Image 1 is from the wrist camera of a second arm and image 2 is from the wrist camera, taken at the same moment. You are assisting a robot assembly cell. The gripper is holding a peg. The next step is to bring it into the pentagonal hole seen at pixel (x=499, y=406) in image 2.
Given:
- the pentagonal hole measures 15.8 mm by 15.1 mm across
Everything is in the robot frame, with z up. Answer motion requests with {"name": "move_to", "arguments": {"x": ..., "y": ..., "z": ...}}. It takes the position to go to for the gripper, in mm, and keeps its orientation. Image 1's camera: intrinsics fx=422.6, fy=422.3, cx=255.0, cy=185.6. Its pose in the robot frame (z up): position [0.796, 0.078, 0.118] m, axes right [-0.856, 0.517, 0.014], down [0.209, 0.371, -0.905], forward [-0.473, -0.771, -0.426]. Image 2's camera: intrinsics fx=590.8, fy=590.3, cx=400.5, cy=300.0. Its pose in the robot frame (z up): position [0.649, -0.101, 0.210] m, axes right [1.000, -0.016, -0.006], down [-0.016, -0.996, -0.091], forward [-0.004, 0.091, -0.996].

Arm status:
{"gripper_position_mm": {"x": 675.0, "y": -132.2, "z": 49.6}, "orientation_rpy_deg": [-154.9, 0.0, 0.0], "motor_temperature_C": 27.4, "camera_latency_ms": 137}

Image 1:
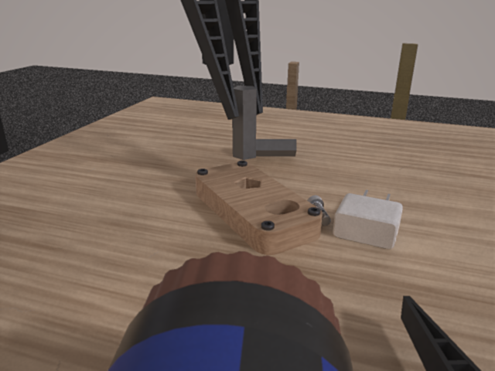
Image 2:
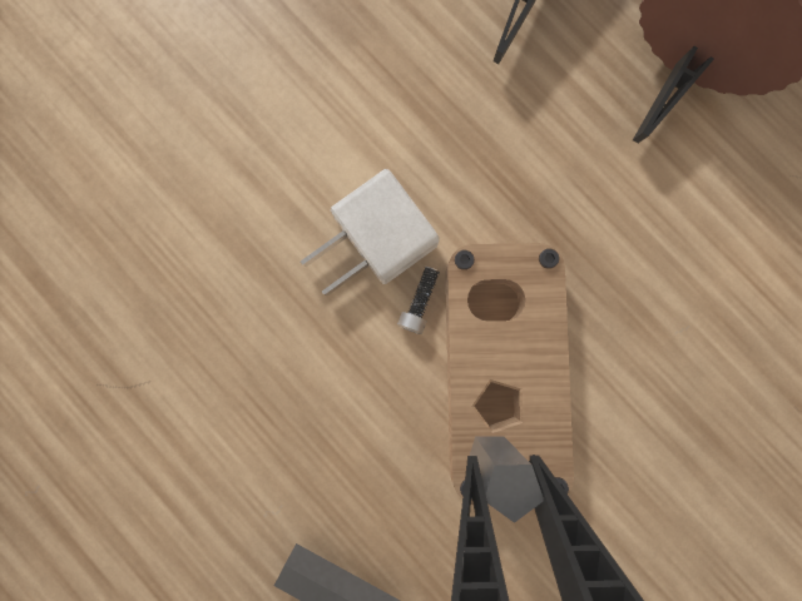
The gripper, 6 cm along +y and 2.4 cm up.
{"name": "move_to", "arguments": {"x": 675.0, "y": -72.2, "z": 73.6}}
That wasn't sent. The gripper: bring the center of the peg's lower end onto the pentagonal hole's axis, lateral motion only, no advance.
{"name": "move_to", "arguments": {"x": 680.3, "y": -118.0, "z": 49.6}}
